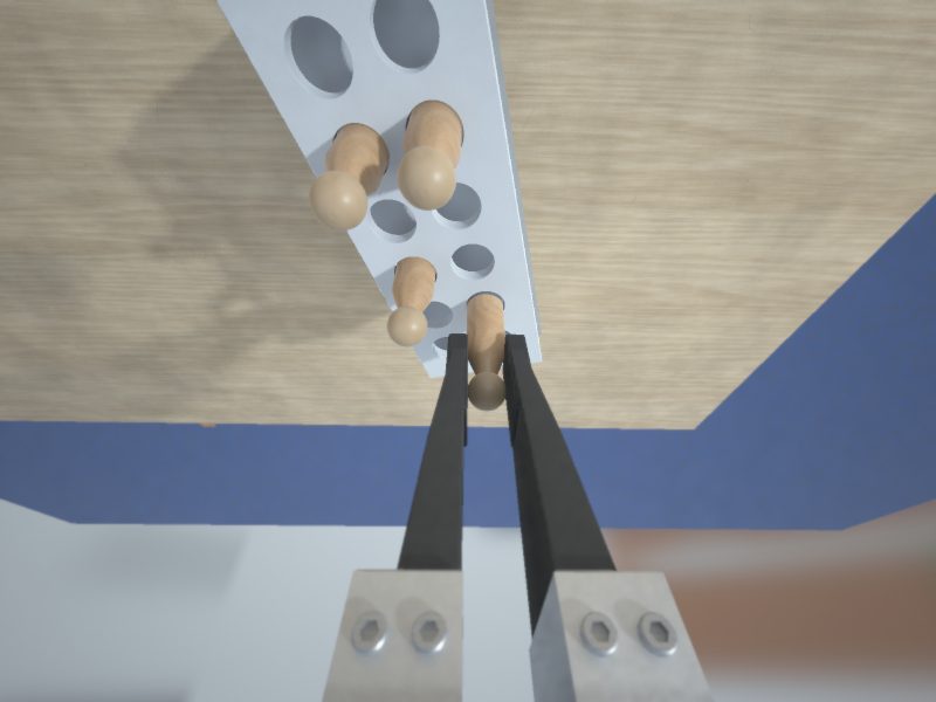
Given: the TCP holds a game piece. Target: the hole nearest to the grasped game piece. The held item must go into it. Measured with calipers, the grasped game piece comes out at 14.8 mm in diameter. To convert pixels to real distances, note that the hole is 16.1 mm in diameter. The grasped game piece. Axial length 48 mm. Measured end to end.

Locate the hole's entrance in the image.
x=485, y=306
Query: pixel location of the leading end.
x=485, y=307
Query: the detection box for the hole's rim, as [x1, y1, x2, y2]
[466, 291, 505, 319]
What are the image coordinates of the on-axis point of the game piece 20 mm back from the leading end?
x=485, y=343
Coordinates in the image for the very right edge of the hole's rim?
x=505, y=305
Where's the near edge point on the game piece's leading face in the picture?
x=484, y=294
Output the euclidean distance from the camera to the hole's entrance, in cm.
15.1 cm
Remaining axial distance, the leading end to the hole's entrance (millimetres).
0.2 mm
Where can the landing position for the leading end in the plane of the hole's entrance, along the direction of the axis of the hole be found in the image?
x=485, y=306
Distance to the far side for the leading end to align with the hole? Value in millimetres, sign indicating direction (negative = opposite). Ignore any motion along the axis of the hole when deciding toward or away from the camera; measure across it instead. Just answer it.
-0.3
